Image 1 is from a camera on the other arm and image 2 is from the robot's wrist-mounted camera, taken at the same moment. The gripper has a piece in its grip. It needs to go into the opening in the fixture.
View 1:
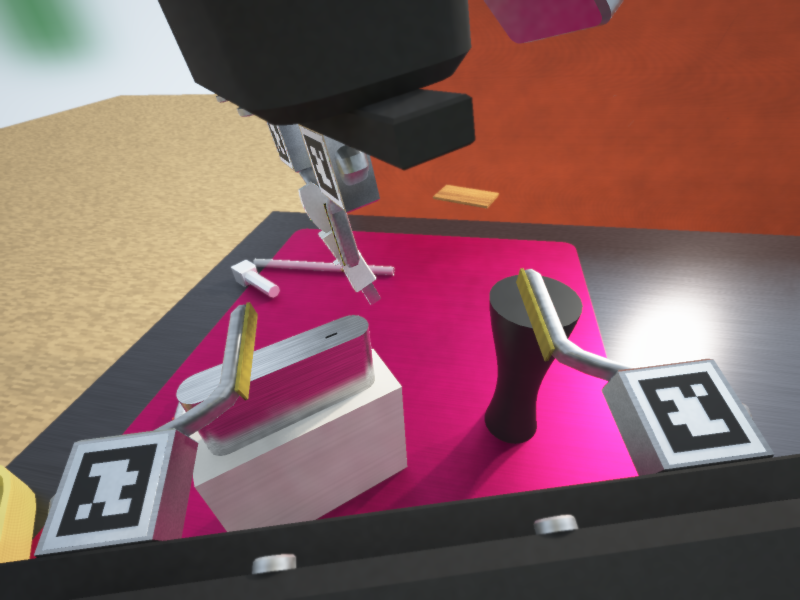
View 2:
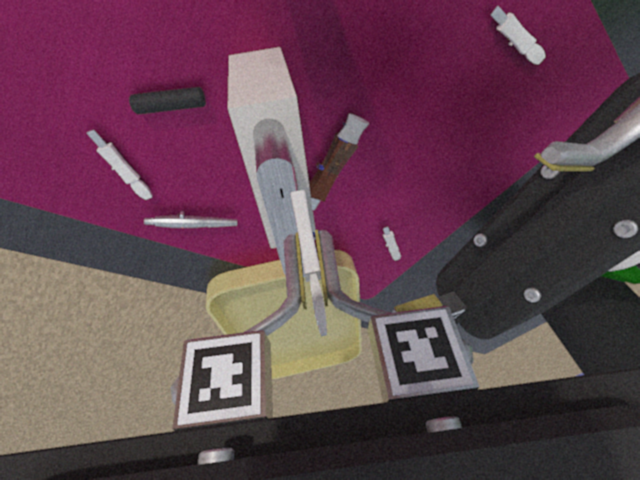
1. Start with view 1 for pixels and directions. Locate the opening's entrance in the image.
(331, 335)
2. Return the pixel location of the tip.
(375, 301)
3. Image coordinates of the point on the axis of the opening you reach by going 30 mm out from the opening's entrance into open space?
(316, 264)
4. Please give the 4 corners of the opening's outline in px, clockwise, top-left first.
(324, 337), (336, 332), (337, 333), (325, 338)
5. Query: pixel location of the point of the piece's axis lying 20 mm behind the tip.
(350, 260)
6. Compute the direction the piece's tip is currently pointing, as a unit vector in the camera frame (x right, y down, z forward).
[0.35, 0.64, 0.68]
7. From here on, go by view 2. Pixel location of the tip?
(293, 170)
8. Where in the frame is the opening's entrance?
(281, 193)
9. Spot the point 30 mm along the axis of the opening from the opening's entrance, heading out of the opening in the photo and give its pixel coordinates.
(292, 256)
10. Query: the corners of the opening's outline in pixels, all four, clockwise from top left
(279, 188), (282, 188), (284, 198), (281, 198)
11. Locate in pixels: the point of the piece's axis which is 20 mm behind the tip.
(304, 231)
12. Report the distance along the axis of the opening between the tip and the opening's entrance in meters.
0.0117 m
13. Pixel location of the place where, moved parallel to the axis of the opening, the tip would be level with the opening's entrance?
(288, 150)
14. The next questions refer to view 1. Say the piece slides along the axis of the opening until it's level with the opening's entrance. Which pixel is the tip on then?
(378, 326)
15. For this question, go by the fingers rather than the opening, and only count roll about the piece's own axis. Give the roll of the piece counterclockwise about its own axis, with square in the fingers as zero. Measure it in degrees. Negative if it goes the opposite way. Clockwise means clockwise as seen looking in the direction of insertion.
-1.1
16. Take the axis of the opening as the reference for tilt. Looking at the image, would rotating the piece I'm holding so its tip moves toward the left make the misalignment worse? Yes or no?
No
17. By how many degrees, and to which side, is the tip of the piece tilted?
19.0° to the right
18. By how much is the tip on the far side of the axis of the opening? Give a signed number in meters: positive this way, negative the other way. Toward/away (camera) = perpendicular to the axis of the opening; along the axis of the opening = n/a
0.0004
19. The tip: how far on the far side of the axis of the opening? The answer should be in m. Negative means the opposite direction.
0.0004
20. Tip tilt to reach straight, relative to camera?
5.4° toward the camera.
